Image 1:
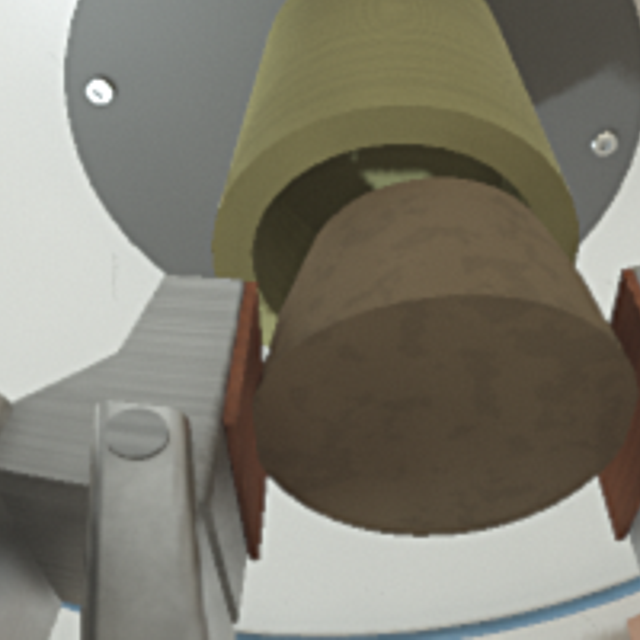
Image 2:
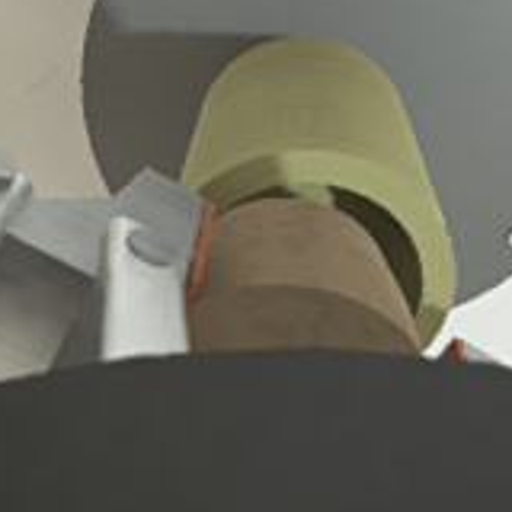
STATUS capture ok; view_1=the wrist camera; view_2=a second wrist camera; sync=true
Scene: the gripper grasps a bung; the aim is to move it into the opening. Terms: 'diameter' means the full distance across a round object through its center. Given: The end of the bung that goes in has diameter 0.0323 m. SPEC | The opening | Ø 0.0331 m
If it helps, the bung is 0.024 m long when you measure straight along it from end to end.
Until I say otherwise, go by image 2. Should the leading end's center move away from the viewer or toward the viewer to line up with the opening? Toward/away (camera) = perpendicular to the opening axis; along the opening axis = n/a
Away
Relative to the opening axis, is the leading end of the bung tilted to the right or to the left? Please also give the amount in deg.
0 degrees
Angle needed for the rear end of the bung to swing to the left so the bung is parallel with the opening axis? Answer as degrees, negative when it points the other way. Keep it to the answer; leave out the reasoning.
0
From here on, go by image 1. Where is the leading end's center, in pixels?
(430, 281)
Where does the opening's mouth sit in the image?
(396, 264)
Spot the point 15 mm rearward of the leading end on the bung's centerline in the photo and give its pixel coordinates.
(439, 372)
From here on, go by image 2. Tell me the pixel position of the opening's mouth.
(306, 289)
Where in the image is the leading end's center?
(284, 288)
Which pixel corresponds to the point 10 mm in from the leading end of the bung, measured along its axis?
(283, 334)
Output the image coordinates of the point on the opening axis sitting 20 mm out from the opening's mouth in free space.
(308, 380)
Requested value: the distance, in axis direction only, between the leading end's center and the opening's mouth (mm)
3
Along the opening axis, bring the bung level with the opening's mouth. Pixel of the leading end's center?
(285, 276)
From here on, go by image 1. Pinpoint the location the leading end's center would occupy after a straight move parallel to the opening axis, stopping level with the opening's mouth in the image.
(428, 265)
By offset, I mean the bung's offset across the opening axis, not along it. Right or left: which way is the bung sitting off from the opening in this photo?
right
